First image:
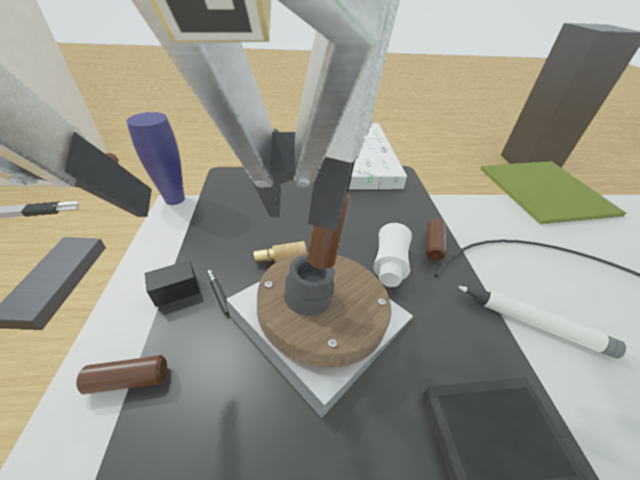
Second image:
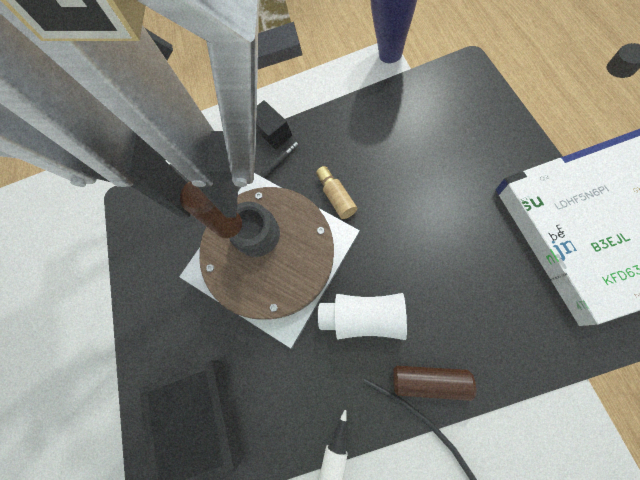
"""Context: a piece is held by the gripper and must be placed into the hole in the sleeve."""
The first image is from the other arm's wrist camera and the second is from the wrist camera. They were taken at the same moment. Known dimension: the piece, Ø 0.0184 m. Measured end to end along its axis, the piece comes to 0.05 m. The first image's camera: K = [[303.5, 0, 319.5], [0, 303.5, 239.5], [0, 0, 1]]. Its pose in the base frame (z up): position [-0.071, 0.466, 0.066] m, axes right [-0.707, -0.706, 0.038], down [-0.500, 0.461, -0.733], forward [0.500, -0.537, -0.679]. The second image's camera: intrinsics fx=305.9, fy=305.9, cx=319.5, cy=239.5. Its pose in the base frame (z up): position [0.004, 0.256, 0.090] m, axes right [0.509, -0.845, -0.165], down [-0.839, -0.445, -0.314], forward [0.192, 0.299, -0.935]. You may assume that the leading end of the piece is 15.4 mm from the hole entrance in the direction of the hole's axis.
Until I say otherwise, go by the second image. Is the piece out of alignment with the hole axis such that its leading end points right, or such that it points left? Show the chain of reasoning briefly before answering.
Leading end at (228, 225)
30 mm back along its center line: (212, 208)
If it were straight, that would be at (210, 208)
The difference has a component of 1.9 px right
At about 1.85 px/mm, that's 1.9 / 1.85 = 1.0 mm
Its tail end leans asin(1.0 / 30) = 2° that way, so its leading end points left
Final answer: left
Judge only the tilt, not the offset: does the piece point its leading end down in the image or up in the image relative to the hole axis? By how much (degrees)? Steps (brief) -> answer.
Leading end at (228, 225)
30 mm back along its center line: (212, 208)
If it were straight, that would be at (210, 208)
The difference has a component of 0.0 px down in the image
At about 1.77 px/mm, that's 0.0 / 1.77 = 0.0 mm
Its tail end leans asin(0.0 / 30) = 0° that way
Final answer: 0°
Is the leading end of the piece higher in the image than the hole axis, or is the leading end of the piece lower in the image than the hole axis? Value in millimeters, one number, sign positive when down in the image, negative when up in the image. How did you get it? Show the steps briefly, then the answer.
Leading end at (228, 225), hole at (247, 223)
Gap along the axis ≈ 15.4 mm
Pushed straight in, it lands at (235, 231)
Its miss has a component of 8.1 px down in the image
Scale that way ≈ 1.41 px/mm
Offset = 8.1 / 1.41 = 5.7 mm
Final answer: 5.7
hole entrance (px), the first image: (312, 269)
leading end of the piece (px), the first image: (321, 261)
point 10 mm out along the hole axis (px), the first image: (314, 258)
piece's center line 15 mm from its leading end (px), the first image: (324, 243)
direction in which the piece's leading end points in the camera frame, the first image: [-0.15, 0.81, 0.56]
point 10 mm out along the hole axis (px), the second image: (243, 218)
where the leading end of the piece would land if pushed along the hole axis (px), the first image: (317, 279)
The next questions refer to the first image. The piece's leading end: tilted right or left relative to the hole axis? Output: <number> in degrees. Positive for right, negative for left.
0
